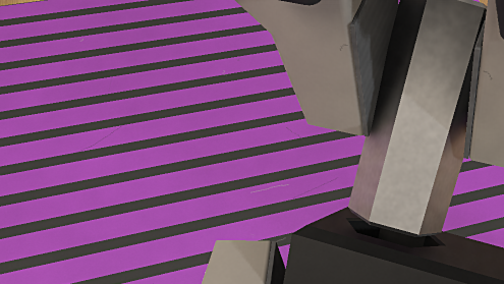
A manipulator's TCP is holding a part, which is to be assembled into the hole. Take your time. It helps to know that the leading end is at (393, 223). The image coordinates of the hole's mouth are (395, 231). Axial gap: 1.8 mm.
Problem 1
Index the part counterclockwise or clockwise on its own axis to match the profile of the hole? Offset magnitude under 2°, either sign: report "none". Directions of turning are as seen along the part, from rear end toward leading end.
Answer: Clockwise
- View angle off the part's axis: 79°
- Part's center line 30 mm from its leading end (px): (452, 11)
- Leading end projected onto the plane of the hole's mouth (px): (391, 234)
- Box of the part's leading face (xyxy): [353, 211, 433, 236]
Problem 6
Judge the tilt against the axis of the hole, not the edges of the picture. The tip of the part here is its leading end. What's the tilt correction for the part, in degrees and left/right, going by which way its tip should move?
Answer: 3° right
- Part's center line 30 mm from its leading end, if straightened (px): (442, 8)
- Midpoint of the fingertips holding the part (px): (430, 106)
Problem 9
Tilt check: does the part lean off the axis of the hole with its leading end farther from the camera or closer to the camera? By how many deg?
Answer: Closer, 2°
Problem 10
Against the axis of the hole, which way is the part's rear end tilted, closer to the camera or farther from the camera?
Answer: Farther
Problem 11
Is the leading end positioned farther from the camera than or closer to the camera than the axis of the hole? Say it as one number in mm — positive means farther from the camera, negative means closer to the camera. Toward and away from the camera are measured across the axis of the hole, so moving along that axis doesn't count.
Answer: -2.8
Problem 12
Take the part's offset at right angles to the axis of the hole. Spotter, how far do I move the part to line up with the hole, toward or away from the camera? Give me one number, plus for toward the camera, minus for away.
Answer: -2.8 mm
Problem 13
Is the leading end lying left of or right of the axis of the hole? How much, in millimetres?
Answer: Left, 0.5 mm
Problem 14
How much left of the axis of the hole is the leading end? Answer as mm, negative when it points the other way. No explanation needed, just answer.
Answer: +0.5
